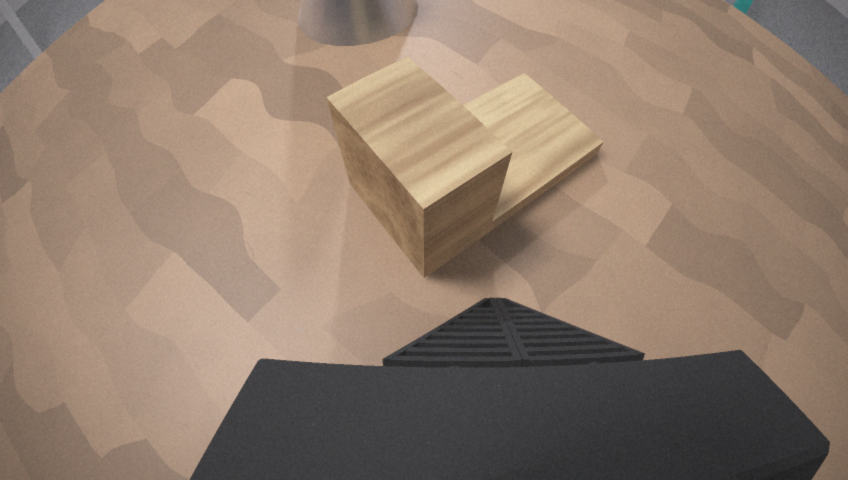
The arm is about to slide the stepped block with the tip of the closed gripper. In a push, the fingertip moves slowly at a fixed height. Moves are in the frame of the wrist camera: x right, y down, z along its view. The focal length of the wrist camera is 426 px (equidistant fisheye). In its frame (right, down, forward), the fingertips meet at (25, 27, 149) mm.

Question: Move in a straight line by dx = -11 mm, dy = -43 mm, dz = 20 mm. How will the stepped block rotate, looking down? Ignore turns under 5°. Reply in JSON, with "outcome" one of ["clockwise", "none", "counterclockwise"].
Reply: {"outcome": "none"}

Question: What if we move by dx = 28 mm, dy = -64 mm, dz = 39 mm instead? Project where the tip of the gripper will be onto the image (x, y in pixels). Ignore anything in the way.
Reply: (539, 158)

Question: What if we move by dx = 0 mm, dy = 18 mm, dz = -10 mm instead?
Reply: (497, 371)

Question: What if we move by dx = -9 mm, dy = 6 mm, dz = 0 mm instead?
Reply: (468, 331)
